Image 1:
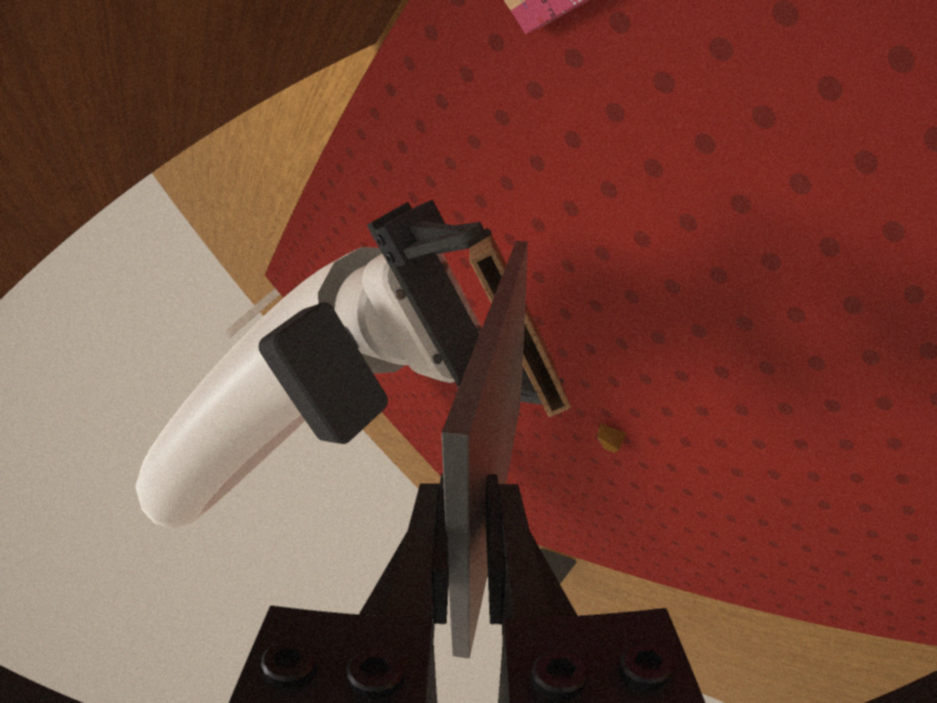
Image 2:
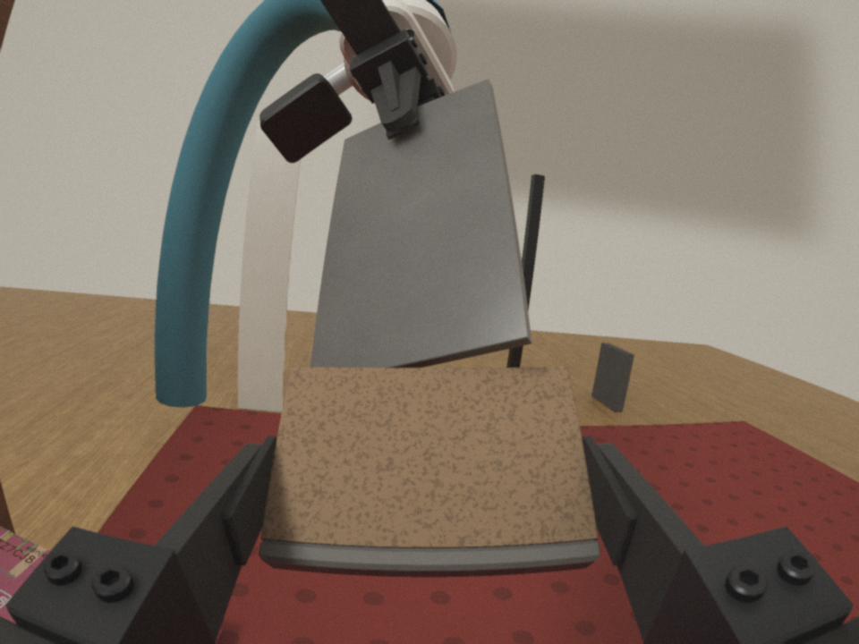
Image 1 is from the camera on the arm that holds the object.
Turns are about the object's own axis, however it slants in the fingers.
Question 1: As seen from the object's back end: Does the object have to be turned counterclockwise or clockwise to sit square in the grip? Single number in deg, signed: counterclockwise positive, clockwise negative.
0
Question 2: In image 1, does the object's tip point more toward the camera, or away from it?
away
